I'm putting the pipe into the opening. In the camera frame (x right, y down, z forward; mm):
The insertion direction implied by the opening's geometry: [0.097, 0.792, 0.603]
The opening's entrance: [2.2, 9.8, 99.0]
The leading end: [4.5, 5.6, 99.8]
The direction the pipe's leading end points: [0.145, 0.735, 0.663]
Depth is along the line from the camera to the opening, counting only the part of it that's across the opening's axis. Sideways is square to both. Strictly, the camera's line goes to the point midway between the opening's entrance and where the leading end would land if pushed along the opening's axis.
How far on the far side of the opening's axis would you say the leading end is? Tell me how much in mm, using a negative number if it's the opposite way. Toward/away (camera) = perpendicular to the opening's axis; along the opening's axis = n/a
+3.1
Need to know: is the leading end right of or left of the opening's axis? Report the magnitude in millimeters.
2.7 mm right
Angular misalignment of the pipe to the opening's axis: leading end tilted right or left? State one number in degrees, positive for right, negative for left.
+3.0
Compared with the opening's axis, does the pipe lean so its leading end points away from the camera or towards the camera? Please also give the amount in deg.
4.6 degrees away
